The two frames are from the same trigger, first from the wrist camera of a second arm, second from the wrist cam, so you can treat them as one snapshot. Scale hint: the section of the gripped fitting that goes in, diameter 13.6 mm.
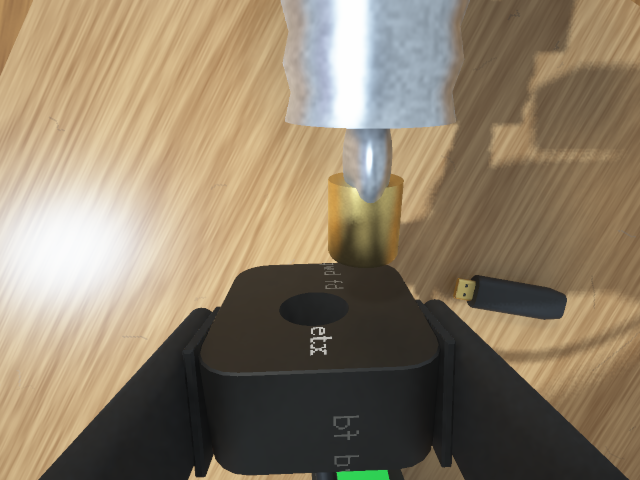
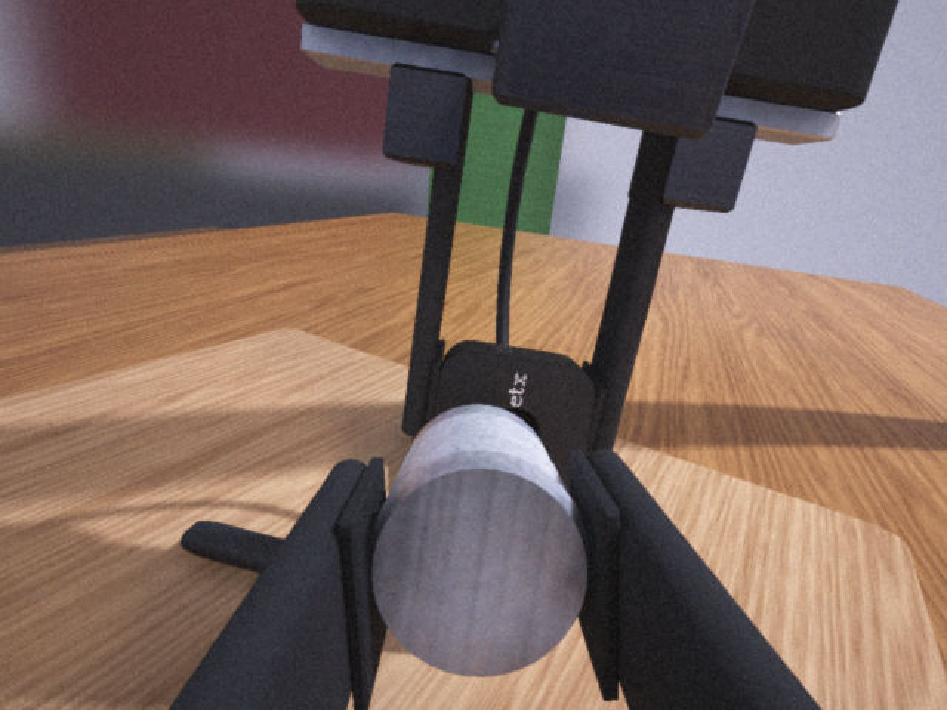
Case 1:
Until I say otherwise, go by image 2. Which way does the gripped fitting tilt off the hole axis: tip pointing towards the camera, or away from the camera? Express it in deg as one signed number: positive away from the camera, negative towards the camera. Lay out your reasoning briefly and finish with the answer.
Tip at (476, 445)
50 mm back along its center line: (478, 527)
If it were straight, that would be at (480, 558)
The difference has a component of 30.6 px towards the camera
At about 6.28 px/mm, that's 30.6 / 6.28 = 4.9 mm
Its back end leans asin(4.9 / 50) = 6° that way, so its tip points away from the camera
So: 6
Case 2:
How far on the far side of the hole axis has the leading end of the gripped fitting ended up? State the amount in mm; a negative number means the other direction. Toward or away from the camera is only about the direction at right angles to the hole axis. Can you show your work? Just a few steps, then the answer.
Image 2: tip at (476, 445), hole at (513, 434)
Image 1: tip at (362, 253), hole at (314, 307)
Let g be the gap along the axis, d the offset away from image 2's camera, and s the offset to the right in image 2
s ≈ -9.6 mm
In image 2 it looks 0.4 mm out along the axis: 0.32 g + 0.94 d + 0.1 s = 0.4
In image 1 it looks 10.1 mm out along the axis: 0.88 g + 0.45 d - 0.13 s = 10.1
Solving: g = 11.3 mm, d = -2.4 mm
So: -2.4
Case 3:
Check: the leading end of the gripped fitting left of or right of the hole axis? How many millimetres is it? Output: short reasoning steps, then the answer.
Tip at (476, 445), hole at (513, 434)
Gap along the axis ≈ 11.2 mm
Pushed straight in, it lands at (475, 430)
Its miss has a component of 37.0 px left
Scale that way ≈ 3.83 px/mm
Offset = 37.0 / 3.83 = 9.7 mm
So: Left, 9.7 mm
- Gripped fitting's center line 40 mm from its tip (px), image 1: (372, 16)
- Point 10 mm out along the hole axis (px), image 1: (312, 261)
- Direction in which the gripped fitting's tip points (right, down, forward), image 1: [0.01, 0.92, 0.39]
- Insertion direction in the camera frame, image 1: [0.03, 0.95, 0.30]
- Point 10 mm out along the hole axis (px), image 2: (516, 447)
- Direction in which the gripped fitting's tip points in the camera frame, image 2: [0.00, -0.07, 1.00]
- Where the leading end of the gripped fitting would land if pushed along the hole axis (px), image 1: (362, 304)
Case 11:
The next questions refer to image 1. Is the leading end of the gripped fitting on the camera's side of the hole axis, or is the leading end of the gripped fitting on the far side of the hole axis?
Far side
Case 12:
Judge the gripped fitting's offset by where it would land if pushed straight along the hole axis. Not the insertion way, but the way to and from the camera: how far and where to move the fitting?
1.2 mm closer to the camera
